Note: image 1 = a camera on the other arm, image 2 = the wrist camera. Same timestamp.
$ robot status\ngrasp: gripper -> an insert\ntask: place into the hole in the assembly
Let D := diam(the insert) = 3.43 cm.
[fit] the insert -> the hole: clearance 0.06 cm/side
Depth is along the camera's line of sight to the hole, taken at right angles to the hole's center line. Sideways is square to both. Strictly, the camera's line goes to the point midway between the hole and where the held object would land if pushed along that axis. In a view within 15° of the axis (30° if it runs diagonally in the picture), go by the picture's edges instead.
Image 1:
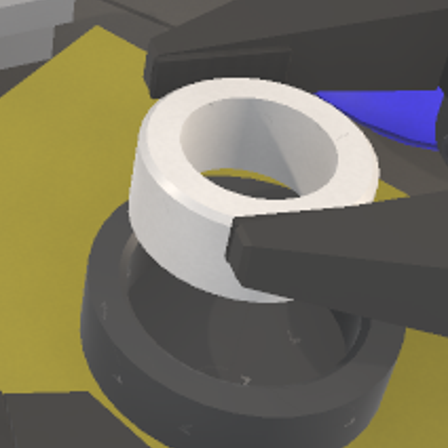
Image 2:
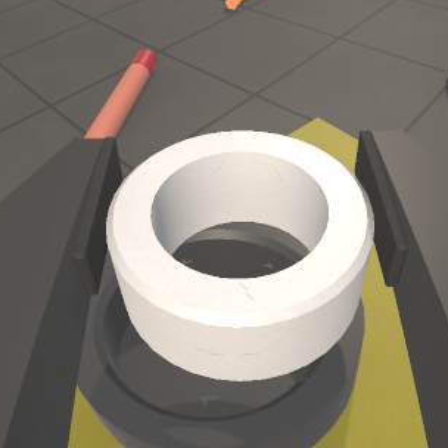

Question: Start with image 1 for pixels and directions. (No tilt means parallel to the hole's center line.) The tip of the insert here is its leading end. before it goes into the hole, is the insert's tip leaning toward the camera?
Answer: yes
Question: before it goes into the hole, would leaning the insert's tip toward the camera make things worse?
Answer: yes
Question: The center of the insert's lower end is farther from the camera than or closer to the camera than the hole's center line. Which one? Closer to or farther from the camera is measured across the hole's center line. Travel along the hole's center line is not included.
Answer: farther
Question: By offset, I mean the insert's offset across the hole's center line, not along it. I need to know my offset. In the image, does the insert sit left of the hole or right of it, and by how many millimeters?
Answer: Left of it, 2.6 mm
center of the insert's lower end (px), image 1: (241,218)
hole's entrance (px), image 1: (243,286)
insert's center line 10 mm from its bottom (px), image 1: (252,170)
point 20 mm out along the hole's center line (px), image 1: (265,198)
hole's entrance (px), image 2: (211,314)
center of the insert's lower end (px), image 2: (241,277)
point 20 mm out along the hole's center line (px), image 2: (195,232)
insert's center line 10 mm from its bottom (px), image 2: (240,233)
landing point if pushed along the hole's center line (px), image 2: (245,313)
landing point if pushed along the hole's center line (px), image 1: (231,259)
